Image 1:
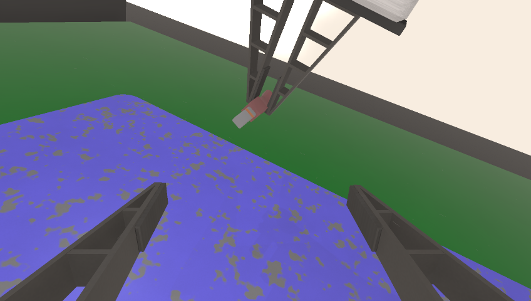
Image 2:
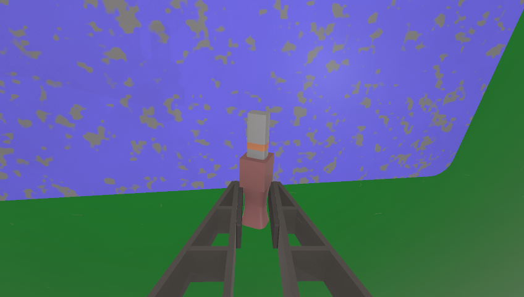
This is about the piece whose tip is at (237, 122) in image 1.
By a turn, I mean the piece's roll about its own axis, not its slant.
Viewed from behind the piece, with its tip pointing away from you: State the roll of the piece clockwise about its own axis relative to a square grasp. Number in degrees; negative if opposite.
-23
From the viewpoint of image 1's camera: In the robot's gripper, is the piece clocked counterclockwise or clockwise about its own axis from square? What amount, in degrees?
clockwise, 23°
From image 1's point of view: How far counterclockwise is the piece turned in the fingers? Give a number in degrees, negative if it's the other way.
-23
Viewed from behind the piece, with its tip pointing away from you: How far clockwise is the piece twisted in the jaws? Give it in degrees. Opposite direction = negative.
-23
